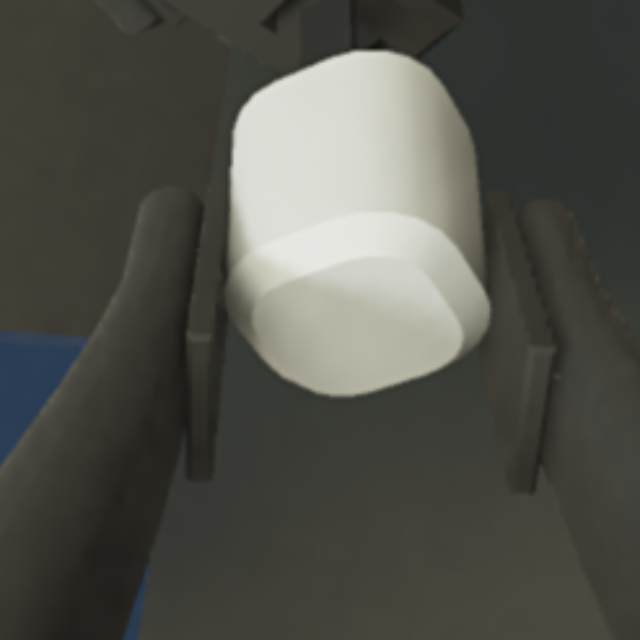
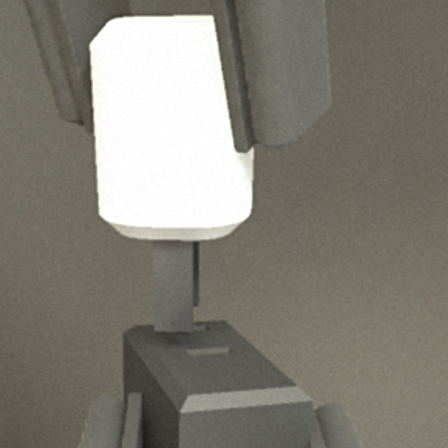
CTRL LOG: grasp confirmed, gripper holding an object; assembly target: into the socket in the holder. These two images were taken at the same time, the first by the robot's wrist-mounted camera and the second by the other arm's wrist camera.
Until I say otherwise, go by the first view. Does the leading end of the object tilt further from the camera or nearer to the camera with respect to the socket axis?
further

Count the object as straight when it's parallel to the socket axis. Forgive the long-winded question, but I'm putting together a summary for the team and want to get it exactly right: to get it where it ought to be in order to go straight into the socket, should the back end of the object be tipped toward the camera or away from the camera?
Away

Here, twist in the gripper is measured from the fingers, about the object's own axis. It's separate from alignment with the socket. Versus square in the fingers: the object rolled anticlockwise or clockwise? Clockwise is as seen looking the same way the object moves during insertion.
anticlockwise

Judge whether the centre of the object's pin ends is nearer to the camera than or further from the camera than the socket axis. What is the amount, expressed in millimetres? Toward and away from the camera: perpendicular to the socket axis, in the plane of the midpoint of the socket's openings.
nearer, 2.7 mm

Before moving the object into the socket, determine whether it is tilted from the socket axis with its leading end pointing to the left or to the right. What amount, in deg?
right, 1 degree

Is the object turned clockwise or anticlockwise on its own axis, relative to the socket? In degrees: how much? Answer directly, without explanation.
clockwise, 22 degrees

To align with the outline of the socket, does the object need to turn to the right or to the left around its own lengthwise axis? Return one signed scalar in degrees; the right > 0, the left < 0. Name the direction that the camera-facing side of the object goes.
-22

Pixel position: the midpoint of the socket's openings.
(328, 36)

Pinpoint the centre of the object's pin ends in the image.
(352, 40)

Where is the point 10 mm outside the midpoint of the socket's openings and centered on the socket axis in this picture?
(330, 94)

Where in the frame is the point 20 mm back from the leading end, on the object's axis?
(354, 152)

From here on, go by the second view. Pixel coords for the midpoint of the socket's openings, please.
(199, 339)

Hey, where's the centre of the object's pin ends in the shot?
(177, 318)

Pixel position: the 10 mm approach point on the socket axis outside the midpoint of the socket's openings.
(201, 283)

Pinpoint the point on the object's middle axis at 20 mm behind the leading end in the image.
(176, 200)

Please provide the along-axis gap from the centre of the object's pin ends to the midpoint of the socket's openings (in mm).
4.0 mm

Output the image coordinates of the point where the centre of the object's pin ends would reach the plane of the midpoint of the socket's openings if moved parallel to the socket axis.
(177, 340)

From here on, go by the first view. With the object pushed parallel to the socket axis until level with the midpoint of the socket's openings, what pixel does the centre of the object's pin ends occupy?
(352, 18)
